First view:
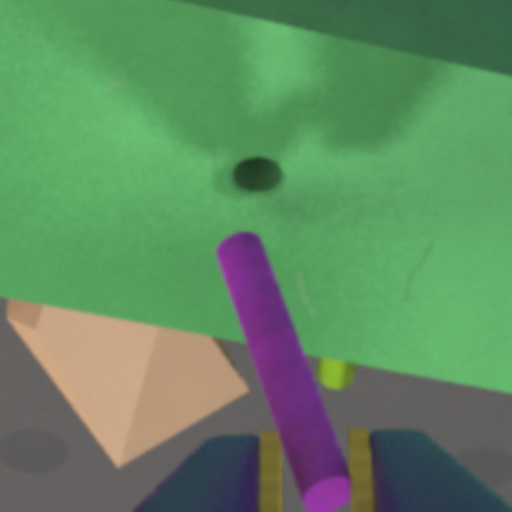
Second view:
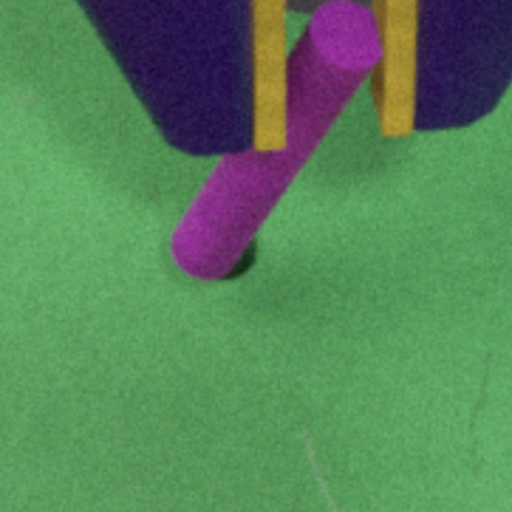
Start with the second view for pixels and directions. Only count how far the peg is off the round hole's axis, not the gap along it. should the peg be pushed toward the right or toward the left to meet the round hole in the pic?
toward the right
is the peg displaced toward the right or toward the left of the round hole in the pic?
toward the left
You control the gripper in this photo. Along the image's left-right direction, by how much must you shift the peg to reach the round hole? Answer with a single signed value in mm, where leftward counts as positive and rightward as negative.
-1 mm
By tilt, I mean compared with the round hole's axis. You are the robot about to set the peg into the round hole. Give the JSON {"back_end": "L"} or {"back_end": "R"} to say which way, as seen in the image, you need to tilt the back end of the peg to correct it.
{"back_end": "L"}
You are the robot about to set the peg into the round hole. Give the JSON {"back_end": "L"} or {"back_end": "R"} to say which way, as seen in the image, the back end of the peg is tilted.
{"back_end": "R"}
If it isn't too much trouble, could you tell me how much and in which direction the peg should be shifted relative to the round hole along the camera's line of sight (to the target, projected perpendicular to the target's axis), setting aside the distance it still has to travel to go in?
3 mm away from the camera
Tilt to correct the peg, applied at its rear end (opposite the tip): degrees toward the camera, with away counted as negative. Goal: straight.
3°
